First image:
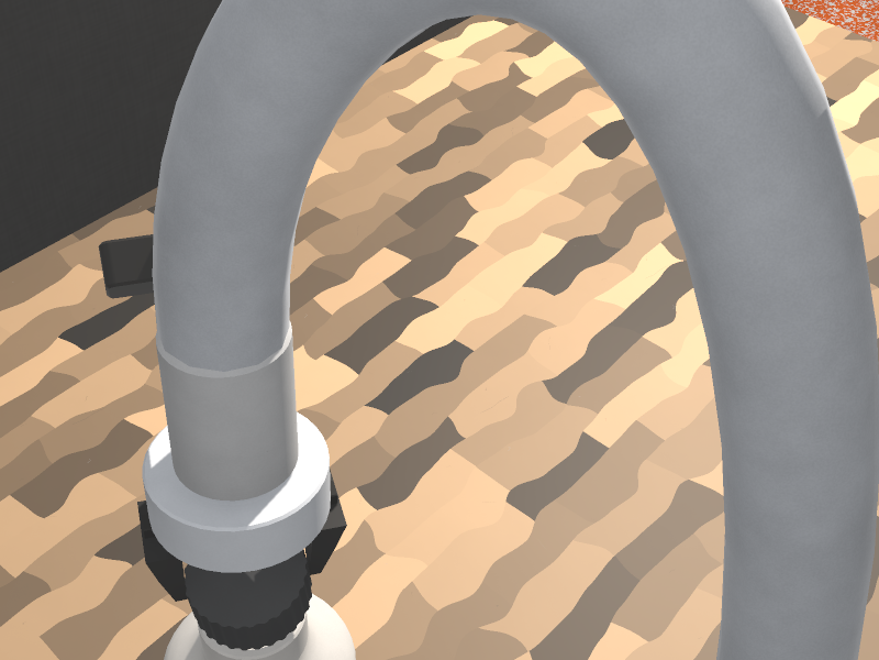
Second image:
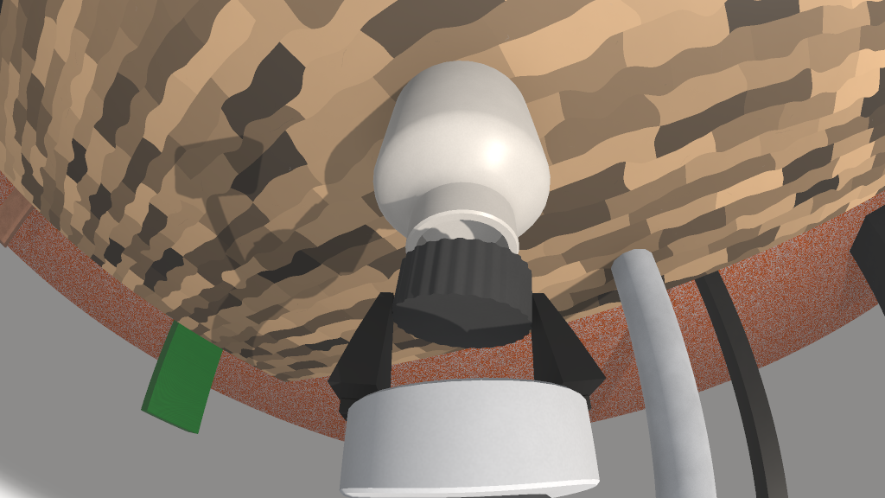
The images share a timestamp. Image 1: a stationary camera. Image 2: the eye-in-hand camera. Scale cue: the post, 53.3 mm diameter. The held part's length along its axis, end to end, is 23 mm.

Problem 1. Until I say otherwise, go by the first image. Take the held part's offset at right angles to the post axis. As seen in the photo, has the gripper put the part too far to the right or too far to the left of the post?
It has put it too far to the right.
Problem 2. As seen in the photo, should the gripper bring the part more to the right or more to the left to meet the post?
It should bring it more to the left.
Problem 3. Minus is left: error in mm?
1 mm
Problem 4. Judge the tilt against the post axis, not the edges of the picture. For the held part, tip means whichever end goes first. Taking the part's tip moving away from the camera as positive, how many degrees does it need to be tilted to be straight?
-8°
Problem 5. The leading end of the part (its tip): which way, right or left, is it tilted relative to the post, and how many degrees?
Right, 4°
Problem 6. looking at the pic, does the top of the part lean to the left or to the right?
left
